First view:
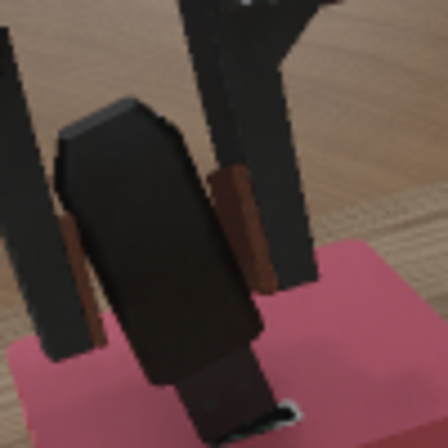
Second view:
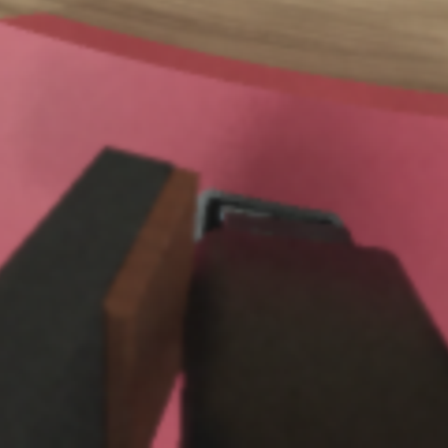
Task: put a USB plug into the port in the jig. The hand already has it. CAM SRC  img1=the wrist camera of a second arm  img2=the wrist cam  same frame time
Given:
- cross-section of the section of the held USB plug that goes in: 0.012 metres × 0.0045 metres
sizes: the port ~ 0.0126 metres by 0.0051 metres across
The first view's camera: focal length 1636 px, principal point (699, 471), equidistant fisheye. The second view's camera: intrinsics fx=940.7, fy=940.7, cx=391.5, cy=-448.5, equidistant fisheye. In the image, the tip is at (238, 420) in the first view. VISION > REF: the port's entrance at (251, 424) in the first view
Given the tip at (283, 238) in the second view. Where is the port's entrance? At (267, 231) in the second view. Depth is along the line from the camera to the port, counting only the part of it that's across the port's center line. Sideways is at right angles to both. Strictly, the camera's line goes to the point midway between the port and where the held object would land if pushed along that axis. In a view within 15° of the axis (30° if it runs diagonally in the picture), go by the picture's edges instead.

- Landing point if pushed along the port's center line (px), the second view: (284, 234)

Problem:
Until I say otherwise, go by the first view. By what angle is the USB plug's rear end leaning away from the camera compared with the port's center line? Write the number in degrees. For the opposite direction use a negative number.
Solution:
0
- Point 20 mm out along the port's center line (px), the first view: (223, 298)

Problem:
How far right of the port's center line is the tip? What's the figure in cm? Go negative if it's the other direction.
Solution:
-0.2
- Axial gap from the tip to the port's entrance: 0.1 cm
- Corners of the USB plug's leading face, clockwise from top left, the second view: (224, 209), (348, 225), (341, 264), (217, 249)

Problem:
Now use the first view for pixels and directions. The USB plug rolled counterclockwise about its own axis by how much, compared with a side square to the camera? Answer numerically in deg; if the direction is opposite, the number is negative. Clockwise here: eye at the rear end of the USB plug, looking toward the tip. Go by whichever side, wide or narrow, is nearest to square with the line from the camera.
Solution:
3
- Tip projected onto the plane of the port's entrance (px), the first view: (240, 428)

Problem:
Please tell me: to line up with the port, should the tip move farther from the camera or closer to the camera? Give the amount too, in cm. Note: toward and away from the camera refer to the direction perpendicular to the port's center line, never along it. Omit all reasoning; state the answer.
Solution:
0.0 cm
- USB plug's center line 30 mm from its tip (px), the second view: (318, 380)
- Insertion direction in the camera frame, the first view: [0.06, 0.84, 0.54]
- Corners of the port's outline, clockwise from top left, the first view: (205, 430), (287, 403), (298, 418), (214, 446)

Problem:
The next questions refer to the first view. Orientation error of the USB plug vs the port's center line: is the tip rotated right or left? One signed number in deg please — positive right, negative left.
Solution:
11

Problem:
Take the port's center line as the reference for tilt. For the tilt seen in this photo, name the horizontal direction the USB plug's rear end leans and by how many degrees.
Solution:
Left, 11°
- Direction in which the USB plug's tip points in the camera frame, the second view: [-0.18, 0.35, 0.92]
